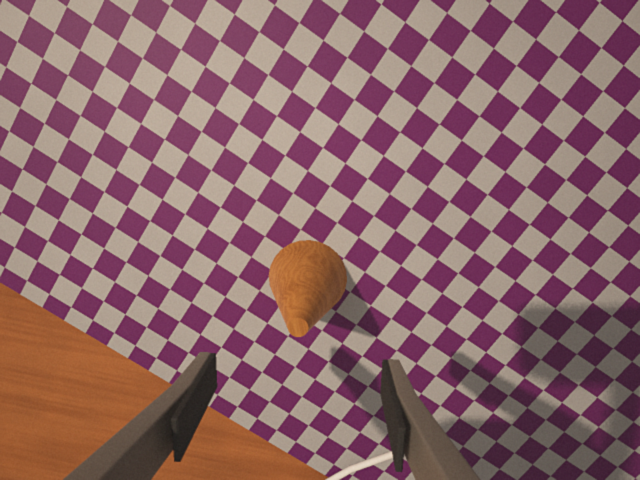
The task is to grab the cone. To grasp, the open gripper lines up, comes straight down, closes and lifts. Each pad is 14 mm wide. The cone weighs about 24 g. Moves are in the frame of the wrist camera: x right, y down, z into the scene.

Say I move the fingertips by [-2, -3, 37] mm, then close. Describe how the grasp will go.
It slips out as the fingers close.

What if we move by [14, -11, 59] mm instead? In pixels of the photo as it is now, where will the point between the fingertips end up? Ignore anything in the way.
[332, 312]

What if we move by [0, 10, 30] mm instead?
[302, 373]

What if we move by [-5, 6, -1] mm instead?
[284, 390]

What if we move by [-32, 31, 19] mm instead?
[223, 431]
